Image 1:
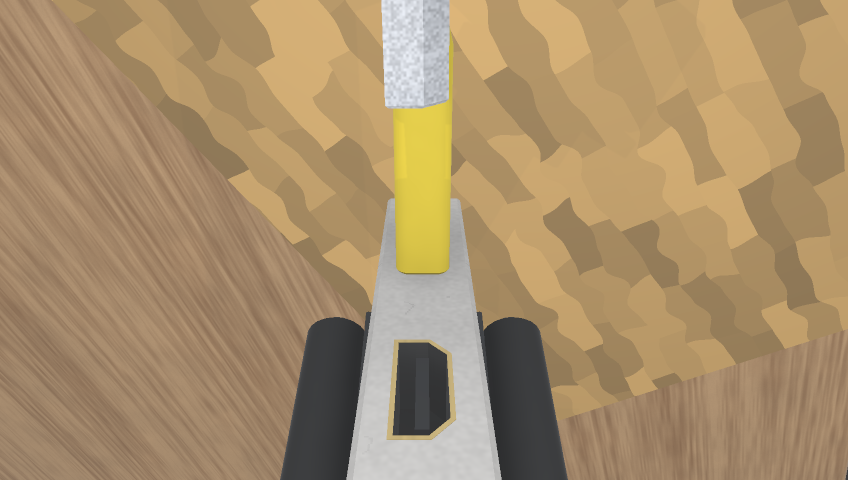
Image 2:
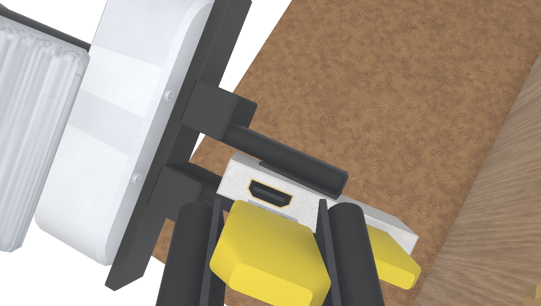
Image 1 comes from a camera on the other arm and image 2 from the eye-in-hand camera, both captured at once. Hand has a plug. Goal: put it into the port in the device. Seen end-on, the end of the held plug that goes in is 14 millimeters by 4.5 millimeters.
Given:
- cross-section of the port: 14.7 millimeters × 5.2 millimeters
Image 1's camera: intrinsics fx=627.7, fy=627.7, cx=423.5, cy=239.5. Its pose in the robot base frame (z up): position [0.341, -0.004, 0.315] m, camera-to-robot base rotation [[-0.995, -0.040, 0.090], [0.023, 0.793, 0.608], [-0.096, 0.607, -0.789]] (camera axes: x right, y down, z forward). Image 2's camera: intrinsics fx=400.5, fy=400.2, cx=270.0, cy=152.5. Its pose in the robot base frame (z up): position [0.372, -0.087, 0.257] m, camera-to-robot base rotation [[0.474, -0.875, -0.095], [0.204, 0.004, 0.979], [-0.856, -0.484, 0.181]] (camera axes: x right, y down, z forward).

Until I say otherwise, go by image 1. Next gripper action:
It's lined up and straight, so push it straight in.
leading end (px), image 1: x=418, y=90
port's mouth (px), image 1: x=422, y=384
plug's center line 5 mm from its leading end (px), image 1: x=417, y=23
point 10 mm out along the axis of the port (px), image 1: x=422, y=294
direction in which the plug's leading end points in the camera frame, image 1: [0.01, 0.91, 0.41]
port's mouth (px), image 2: x=269, y=194
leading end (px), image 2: x=269, y=216
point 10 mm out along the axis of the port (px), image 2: x=269, y=201
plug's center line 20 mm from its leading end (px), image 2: x=270, y=240
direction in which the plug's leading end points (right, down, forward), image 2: [-0.01, -0.10, 1.00]
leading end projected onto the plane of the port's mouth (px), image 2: x=269, y=194
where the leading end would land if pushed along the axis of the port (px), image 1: x=419, y=383
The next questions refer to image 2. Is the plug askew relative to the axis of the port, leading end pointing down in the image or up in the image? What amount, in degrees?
0°
